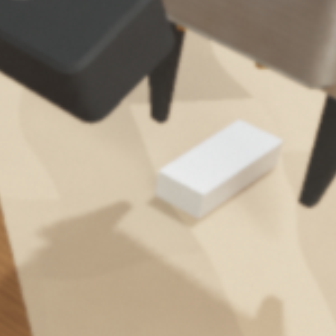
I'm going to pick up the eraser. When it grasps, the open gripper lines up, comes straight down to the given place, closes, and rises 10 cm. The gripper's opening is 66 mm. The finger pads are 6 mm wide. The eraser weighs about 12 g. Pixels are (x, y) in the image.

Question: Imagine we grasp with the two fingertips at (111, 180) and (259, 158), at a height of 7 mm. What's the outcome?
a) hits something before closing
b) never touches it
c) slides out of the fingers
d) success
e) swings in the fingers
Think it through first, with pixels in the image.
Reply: Way in: a finger hits the eraser at (270, 145).
Answer: a
